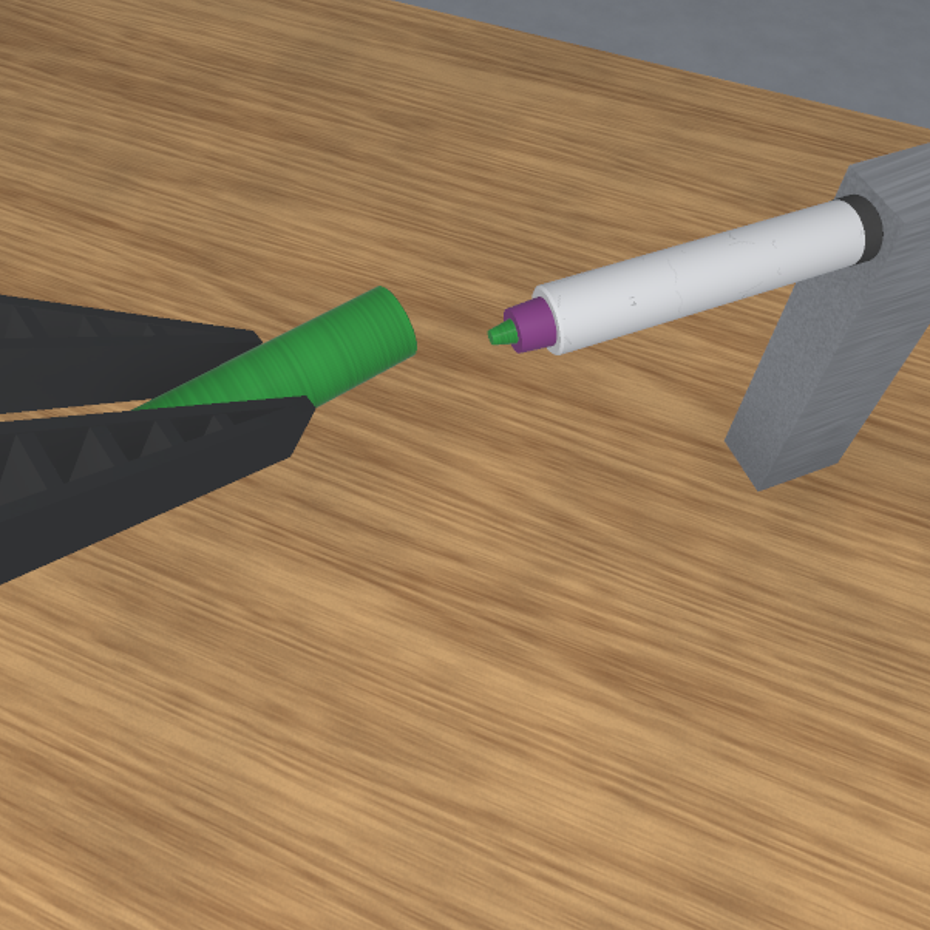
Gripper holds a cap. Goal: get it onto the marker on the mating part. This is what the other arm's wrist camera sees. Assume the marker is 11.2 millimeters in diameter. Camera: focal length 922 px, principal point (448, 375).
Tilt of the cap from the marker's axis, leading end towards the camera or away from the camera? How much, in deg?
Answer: away, 8°

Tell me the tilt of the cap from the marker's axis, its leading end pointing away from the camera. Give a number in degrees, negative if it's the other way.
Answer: 8

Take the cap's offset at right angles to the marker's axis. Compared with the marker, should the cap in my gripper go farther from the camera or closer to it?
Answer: It should go farther from the camera.

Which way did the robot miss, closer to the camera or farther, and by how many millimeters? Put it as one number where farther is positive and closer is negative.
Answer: -3.5 mm

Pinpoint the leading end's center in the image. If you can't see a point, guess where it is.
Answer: (396, 320)

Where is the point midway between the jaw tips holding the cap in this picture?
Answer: (271, 392)

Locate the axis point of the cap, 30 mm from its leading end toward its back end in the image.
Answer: (266, 388)

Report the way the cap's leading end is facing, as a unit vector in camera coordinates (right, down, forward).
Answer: [0.83, -0.46, 0.33]

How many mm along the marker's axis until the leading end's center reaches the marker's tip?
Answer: 19.2 mm

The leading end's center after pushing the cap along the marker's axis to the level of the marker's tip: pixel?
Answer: (483, 295)

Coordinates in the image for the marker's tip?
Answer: (490, 337)

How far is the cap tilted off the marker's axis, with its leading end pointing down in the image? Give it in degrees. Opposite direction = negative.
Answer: -11

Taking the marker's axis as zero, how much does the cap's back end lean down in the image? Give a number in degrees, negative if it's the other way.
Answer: 11

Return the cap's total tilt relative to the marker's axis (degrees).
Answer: 13°
